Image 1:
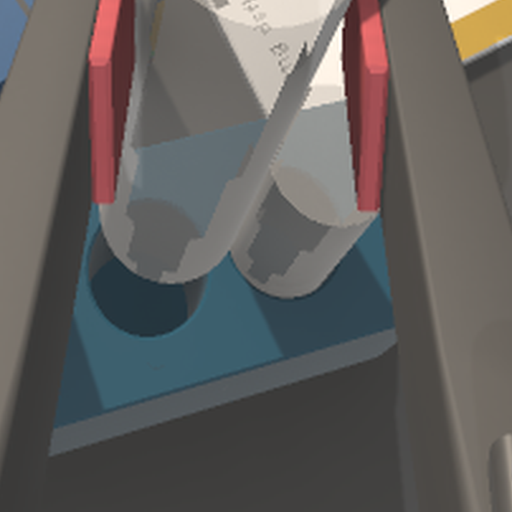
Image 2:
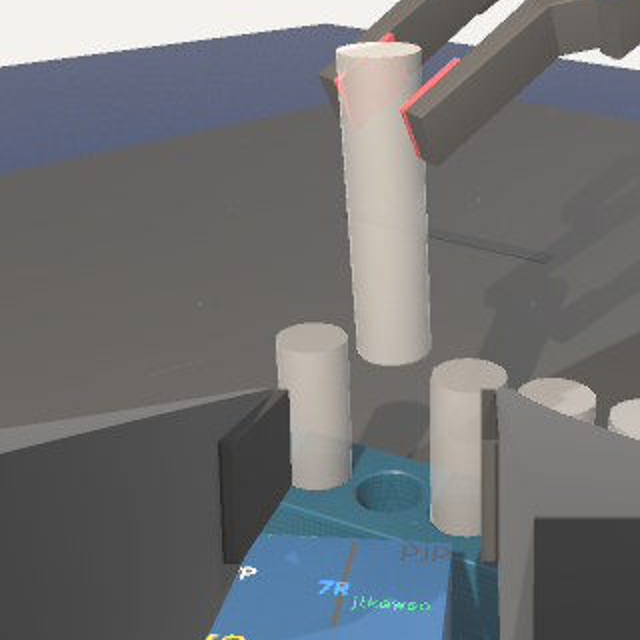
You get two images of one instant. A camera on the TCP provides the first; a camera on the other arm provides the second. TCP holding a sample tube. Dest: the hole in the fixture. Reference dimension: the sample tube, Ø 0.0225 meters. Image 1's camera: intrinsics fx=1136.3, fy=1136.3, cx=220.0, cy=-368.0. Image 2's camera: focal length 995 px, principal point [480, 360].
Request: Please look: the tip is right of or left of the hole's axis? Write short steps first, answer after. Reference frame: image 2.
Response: Tip at [394, 350], hole at [389, 490]
Gap along the axis ≈ 50.5 mm
Pushed straight in, it lands at [395, 488]
Its miss has a component of 6.0 px right
Scale that way ≈ 3.05 px/mm
Offset = 6.0 / 3.05 = 2.0 mm
Answer: right

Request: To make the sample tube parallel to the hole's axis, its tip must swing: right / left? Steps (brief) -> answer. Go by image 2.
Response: Tip at [394, 350]
50 mm back along its center line: [386, 193]
If it were straight, that would be at [392, 192]
The difference has a component of 6.6 px left
At about 3.53 px/mm, that's 6.6 / 3.53 = 1.9 mm
Its upper end leans asin(1.9 / 50) = 2° that way, so its tip points right
Answer: left

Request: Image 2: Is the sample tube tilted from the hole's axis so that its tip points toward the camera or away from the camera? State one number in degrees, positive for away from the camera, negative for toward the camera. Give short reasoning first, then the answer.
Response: If it were straight, the sample tube would be seen about 64° from end-on
It's seen about 63° from end-on
Its upper end leans 64 - 63 = 1° toward the camera, so its tip points away from the camera
Answer: +1

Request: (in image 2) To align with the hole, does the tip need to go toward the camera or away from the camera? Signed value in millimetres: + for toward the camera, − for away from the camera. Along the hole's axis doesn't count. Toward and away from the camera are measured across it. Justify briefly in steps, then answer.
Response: Image 2: tip at [394, 350], hole at [389, 490]
Image 1: tip at [169, 205], hole at [149, 266]
Let g be the gap along the axis, d the offset away from image 2's camera, and s the offset to the right in image 2
s ≈ 2.0 mm
In image 2 it looks 42.6 mm out along the axis: 0.83 g + 0.56 d = 42.6
In image 1 it looks 0.1 mm across the axis (right is positive): 0.89 d - 0.46 s = 0.1
Solving: g = 50.6 mm, d = 1.1 mm
Answer: +1.1

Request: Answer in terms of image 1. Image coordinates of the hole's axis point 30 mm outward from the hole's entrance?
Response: [162, 225]

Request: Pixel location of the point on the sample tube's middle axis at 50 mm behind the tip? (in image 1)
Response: [211, 78]

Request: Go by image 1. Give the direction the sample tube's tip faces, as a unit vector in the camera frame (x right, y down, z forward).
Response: [-0.14, 0.68, 0.72]

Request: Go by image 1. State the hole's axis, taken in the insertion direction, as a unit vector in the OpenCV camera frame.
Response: [-0.12, 0.66, 0.74]

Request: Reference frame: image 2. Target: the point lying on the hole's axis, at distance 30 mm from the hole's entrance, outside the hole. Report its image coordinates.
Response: [388, 411]

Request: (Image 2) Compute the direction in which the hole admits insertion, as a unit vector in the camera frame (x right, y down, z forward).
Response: [-0.03, 0.90, 0.44]

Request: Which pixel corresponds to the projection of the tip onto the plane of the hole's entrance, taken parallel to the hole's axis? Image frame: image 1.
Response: [145, 279]

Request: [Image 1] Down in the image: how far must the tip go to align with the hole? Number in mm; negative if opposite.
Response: -2.2
